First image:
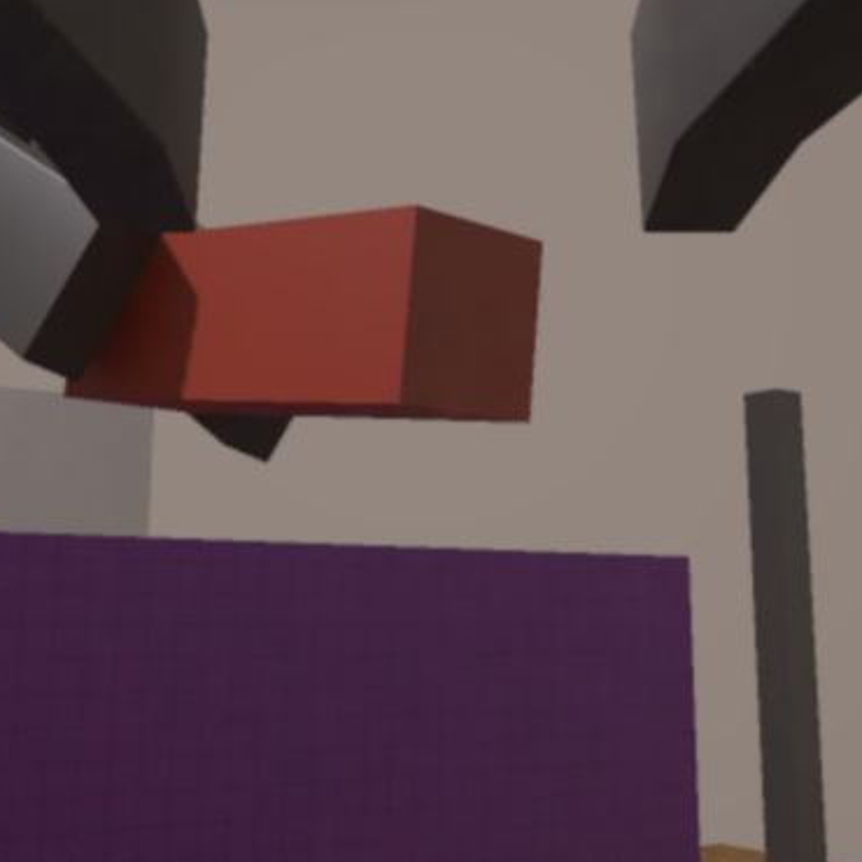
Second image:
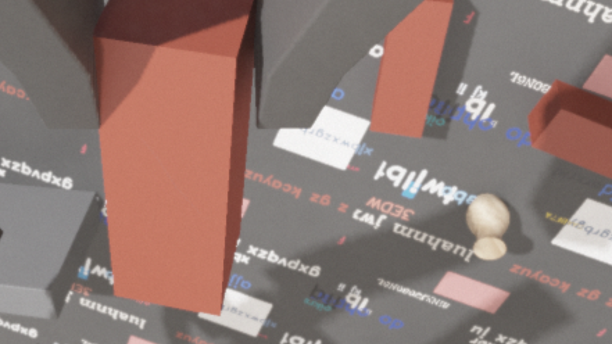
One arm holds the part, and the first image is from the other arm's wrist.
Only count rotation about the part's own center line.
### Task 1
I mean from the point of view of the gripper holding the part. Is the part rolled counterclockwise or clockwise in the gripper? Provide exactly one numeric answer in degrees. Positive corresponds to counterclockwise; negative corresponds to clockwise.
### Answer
-13
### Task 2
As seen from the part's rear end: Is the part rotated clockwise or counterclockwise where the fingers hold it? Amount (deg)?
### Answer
13° clockwise
